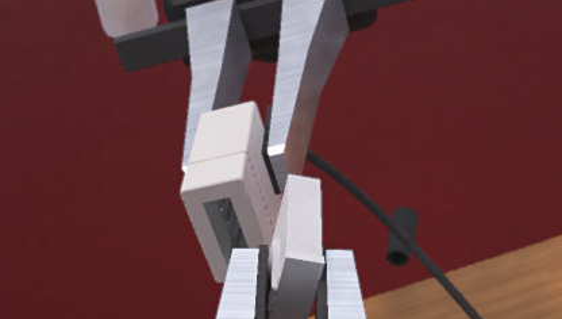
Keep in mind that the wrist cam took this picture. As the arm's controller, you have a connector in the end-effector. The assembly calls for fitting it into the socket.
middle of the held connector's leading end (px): (294, 214)
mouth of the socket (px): (228, 233)
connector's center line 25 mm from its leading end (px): (293, 291)
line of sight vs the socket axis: 35 degrees
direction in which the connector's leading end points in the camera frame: [0.02, -0.68, 0.74]
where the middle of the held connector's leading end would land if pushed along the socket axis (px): (298, 160)
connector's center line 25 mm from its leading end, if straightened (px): (289, 286)
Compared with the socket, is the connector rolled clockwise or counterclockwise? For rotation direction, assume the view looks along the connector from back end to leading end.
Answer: clockwise
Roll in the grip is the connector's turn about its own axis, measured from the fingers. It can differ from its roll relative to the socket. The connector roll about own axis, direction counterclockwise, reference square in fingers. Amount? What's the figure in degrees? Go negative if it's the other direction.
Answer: -11
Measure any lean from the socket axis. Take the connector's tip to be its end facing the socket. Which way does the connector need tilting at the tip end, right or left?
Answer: Right
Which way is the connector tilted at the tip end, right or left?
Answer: Left
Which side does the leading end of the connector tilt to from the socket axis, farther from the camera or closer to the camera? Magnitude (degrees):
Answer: closer, 3 degrees
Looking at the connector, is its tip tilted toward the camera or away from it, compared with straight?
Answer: toward
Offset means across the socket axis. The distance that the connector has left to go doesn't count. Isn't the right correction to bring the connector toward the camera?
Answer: No
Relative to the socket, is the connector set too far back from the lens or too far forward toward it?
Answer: Too far forward toward the lens, 23.3 mm.
